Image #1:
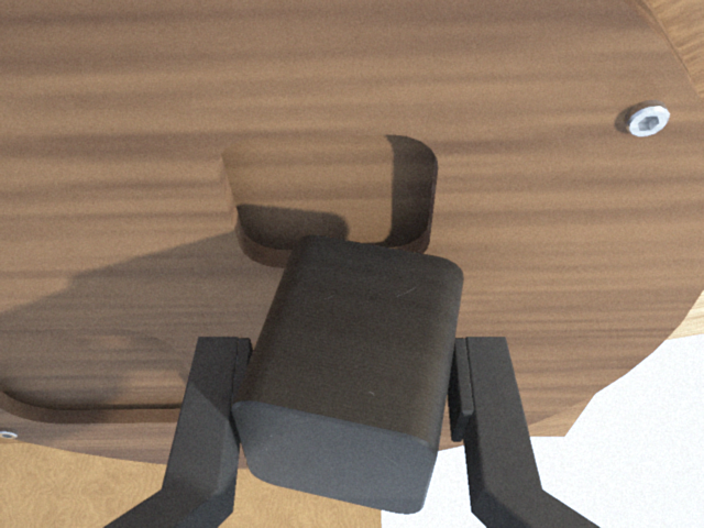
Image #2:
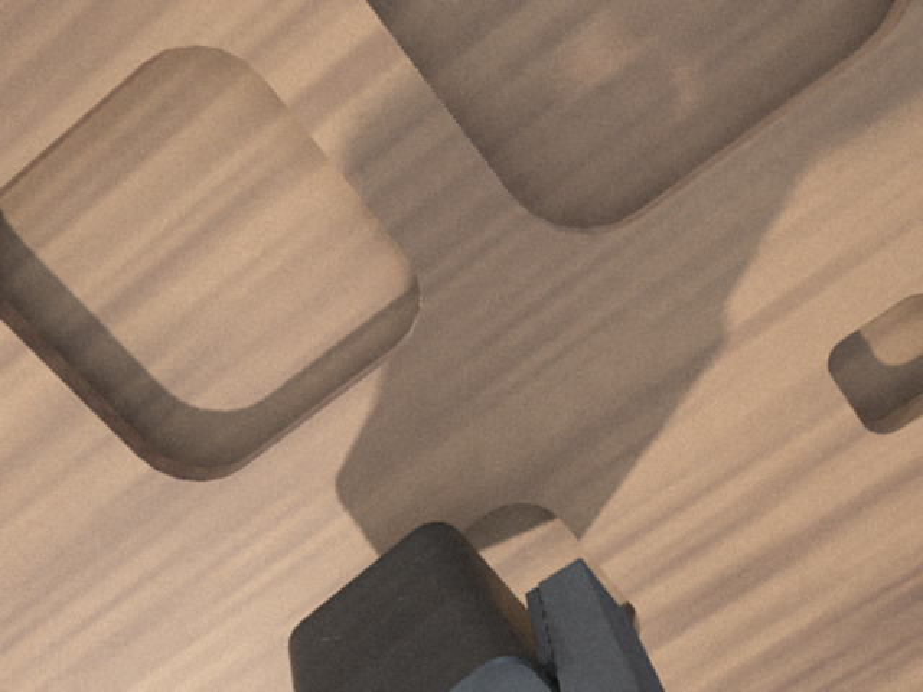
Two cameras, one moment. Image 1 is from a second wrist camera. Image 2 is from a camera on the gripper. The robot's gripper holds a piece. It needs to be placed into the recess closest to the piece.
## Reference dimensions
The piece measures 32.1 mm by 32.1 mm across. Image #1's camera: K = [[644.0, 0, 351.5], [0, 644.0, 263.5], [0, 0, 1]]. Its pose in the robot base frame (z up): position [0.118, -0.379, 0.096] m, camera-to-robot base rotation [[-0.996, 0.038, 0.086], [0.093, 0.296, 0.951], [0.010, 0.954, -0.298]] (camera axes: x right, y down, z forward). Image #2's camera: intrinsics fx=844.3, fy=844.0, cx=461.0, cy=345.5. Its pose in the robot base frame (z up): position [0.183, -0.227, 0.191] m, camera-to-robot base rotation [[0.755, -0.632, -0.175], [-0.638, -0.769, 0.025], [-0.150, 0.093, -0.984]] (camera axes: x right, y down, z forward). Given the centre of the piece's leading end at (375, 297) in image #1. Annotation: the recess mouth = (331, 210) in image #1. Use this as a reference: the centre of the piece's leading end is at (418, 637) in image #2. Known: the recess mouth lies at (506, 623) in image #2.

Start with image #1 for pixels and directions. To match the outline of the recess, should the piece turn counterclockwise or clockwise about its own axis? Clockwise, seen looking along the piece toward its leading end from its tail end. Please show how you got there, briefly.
Across its leading end, its midline runs from (299, 283) to (453, 312)
Matched to the recess, that would run from (299, 284) to (454, 311)
So it's rolled about 2° clockwise
=> Counterclockwise
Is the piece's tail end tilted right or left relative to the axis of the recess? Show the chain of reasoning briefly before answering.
Leading end at (375, 297)
30 mm back along its center line: (339, 436)
If it were straight, that would be at (379, 447)
The difference has a component of 39.3 px left
At about 5.88 px/mm, that's 39.3 / 5.88 = 6.7 mm
Its tail end leans asin(6.7 / 30) = 13° that way, so its leading end points right
=> Left
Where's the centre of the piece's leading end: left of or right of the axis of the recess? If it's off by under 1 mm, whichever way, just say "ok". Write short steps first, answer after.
Leading end at (375, 297), recess at (331, 210)
Gap along the axis ≈ 11.2 mm
Pushed straight in, it lands at (374, 251)
Its miss has a component of 42.9 px right
Scale that way ≈ 5.03 px/mm
Offset = 42.9 / 5.03 = 8.5 mm
=> Right
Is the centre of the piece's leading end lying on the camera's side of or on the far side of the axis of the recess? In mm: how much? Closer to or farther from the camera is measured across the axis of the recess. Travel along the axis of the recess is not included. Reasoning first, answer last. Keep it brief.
Image #1: leading end at (375, 297), recess at (331, 210)
Image #2: leading end at (418, 637), recess at (506, 623)
Let g be the gap along the axis, d the offset away from image #1's camera, and s the offset to the right in image #1
s ≈ 8.5 mm
In image #1 it looks 17.0 mm out along the axis: 0.78 g + 0.63 d - 0.03 s = 17.0
In image #2 it looks 0.6 mm out along the axis: 0.61 g - 0.7 d + 0.39 s = 0.6
Solving: g = 11.1 mm, d = 13.6 mm
=> Far side, 13.6 mm
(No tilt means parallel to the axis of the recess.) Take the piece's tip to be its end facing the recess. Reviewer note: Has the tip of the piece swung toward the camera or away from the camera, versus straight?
The tip has swung 6° away from the camera.
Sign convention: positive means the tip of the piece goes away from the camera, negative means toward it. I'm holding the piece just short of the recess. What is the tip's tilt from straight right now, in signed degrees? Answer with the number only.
6
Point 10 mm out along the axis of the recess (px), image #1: (330, 253)
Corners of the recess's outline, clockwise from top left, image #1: (207, 139), (442, 133), (427, 265), (246, 269)
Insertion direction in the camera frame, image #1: [0.00, -0.83, 0.56]
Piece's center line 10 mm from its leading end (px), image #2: (433, 677)
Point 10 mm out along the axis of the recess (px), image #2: (510, 662)
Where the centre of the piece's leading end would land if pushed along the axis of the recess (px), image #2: (420, 595)
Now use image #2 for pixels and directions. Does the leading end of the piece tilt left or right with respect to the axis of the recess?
Left
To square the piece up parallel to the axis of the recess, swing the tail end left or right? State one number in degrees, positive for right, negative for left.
-14
